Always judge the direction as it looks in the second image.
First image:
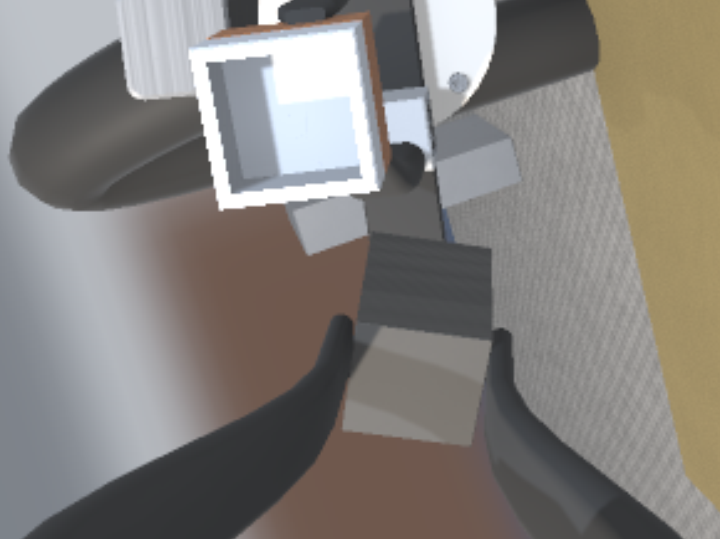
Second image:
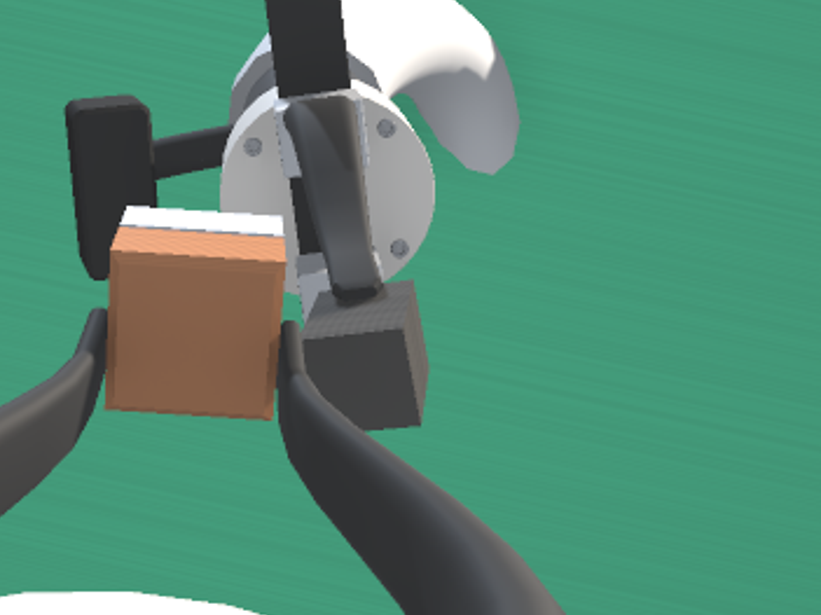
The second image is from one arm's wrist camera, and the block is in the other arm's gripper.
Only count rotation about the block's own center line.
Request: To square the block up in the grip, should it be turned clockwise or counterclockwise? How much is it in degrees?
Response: clockwise, 4°
